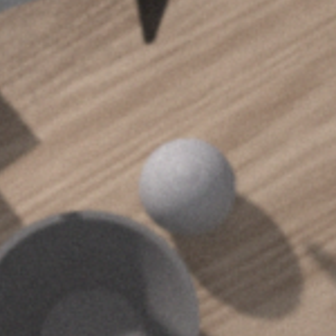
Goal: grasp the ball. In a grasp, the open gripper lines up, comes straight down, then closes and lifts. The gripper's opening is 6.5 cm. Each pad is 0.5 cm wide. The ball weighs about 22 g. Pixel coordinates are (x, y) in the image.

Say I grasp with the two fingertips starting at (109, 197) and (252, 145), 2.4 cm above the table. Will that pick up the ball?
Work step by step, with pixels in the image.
Way in: clear.
The fingers overlap it by 1.7 cm from their tips.
Width at the pads: 3.8 cm
Once gripped, the pads press on it about 20° from head-on.
Weight: about 22 g
Center of mass: (187, 187), 0.7 cm horizontally from the middle of where it's gripped
The pads can hold that.
Answer: Yes.
